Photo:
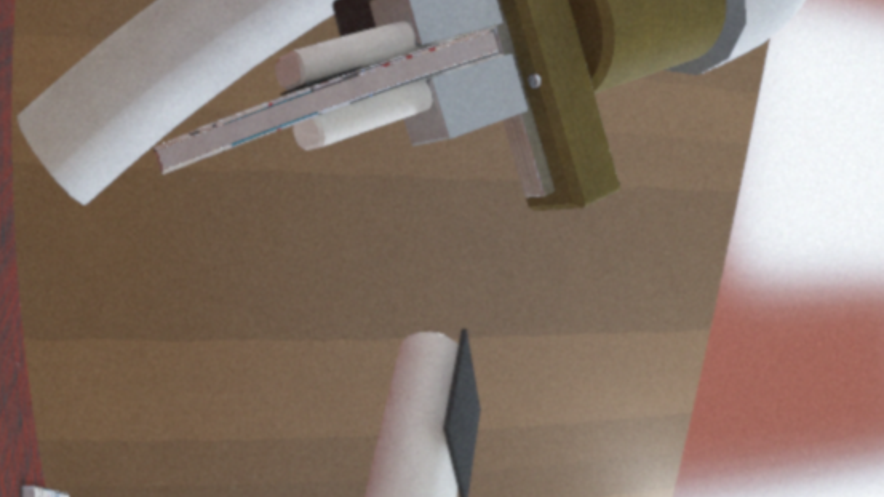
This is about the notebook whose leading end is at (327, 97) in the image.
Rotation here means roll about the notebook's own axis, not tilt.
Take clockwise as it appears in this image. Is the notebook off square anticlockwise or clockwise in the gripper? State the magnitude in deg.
anticlockwise, 1 deg
